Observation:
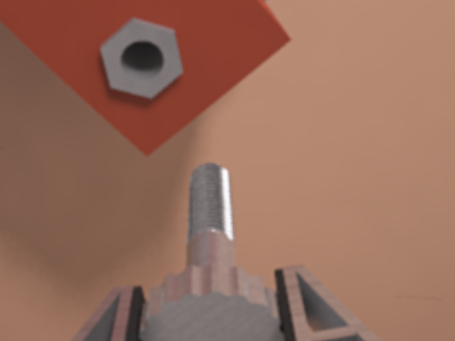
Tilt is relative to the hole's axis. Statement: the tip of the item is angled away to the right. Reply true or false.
true
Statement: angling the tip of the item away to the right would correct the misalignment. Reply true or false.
false
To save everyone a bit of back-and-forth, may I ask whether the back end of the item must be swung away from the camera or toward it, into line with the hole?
Away
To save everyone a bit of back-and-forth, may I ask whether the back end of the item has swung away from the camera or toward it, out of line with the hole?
Toward
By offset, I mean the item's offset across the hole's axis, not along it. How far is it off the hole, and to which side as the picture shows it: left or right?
8.7 mm to the right
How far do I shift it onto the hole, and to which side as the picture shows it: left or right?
8.7 mm to the left
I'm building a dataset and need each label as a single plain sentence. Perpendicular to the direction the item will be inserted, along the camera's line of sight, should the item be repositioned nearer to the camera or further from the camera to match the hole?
It should be repositioned nearer to the camera.
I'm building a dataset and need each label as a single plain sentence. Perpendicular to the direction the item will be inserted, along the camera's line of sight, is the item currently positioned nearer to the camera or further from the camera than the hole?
It is positioned further from the camera.
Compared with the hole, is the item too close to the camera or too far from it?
Too far
